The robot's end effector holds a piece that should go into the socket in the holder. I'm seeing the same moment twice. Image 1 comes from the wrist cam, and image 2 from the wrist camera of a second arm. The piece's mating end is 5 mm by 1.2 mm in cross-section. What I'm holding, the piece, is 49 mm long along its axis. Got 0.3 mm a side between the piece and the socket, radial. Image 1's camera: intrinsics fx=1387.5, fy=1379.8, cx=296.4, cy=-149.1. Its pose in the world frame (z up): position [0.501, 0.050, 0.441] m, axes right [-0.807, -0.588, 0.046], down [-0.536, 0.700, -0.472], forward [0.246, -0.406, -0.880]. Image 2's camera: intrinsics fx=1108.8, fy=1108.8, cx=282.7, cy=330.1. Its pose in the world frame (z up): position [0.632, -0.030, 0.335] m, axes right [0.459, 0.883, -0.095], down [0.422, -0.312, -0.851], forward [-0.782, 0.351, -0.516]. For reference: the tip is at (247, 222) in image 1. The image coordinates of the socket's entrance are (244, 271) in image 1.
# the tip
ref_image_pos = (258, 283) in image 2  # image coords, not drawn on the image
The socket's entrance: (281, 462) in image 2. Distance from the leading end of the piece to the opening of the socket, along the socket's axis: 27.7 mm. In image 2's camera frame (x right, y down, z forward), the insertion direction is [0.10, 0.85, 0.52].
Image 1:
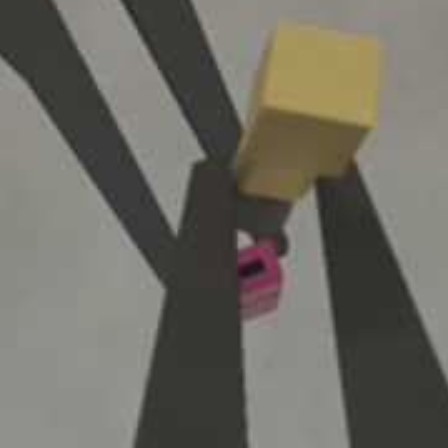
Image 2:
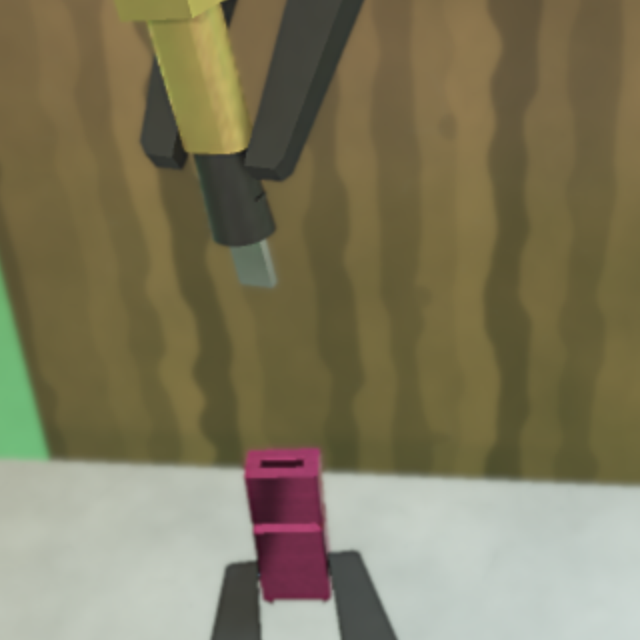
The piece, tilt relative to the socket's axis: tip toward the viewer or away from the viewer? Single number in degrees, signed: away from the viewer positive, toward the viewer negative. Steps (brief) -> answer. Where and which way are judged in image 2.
If it were straight, the piece would be seen about 62° from end-on
It's seen about 63° from end-on
Its rear end leans 63 - 62 = 1° away from the viewer, so its tip points toward the viewer
Final answer: -1
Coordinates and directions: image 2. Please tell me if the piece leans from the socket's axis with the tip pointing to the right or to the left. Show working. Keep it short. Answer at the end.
Tip at (258, 283)
30 mm back along its center line: (191, 44)
If it were straight, that would be at (226, 40)
The difference has a component of 35.2 px to the left
At about 9.29 px/mm, that's 35.2 / 9.29 = 3.8 mm
Its rear end leans asin(3.8 / 30) = 7° that way, so its tip points to the right
Final answer: right
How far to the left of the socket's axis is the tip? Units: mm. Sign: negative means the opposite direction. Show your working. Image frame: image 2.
Tip at (258, 283), socket at (281, 462)
Gap along the axis ≈ 27.7 mm
Pushed straight in, it lands at (282, 464)
Its miss has a component of 0.5 px to the right
Scale that way ≈ 7.45 px/mm
Offset = 0.5 / 7.45 = 0.1 mm
Final answer: -0.1
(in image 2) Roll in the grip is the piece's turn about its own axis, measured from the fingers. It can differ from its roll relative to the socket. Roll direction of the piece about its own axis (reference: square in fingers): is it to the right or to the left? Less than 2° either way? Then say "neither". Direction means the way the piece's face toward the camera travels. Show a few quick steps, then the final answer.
Across its tip, its midline runs from (242, 281) to (275, 285)
Square in the fingers, that would run from (240, 284) to (277, 283)
So it's rolled about 14° to the left
Final answer: left
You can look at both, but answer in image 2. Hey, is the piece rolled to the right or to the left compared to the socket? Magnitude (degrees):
30° left
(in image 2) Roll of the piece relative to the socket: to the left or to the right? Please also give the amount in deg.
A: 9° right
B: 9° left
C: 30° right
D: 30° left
D
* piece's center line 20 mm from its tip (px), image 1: (273, 171)
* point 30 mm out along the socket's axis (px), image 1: (249, 219)
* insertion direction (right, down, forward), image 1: [-0.05, 0.48, 0.88]
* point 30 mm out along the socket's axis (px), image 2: (255, 266)
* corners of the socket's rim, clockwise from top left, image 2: (261, 459), (303, 458), (302, 466), (260, 467)
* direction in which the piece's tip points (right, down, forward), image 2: [0.23, 0.84, 0.49]
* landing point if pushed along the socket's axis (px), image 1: (242, 269)
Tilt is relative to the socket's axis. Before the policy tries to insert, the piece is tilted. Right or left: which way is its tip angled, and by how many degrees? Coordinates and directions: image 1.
Left, 7 degrees
